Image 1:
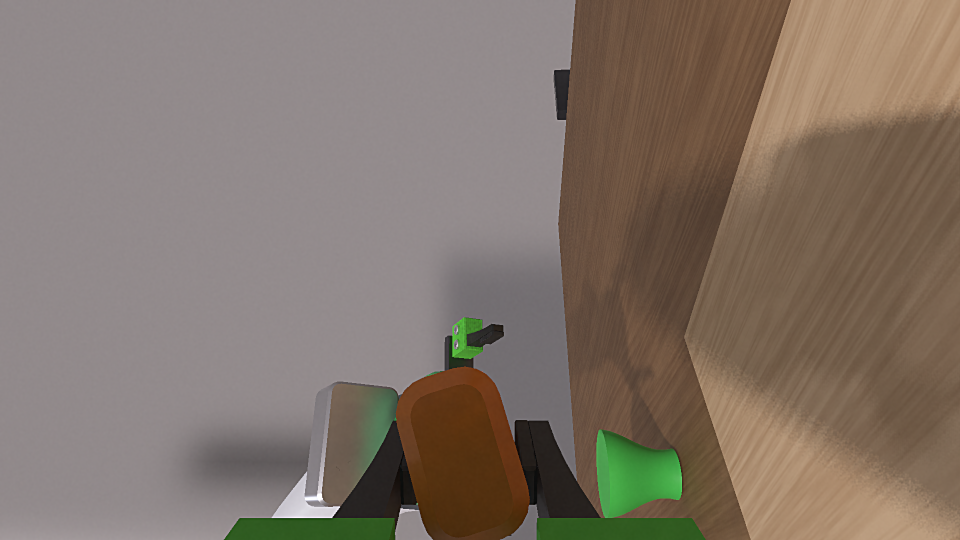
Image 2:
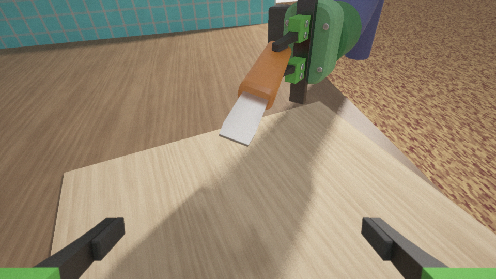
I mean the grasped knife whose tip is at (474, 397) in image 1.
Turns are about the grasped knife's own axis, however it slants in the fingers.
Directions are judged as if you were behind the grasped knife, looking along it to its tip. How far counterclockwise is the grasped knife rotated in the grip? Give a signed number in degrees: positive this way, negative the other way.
17

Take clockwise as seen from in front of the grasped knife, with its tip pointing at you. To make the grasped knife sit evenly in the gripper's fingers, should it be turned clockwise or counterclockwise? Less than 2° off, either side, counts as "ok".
Counterclockwise

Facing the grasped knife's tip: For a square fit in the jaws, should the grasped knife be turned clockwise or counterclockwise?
Counterclockwise

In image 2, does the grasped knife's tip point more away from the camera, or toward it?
Toward

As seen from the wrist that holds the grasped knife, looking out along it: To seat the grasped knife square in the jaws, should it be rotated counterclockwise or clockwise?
Clockwise
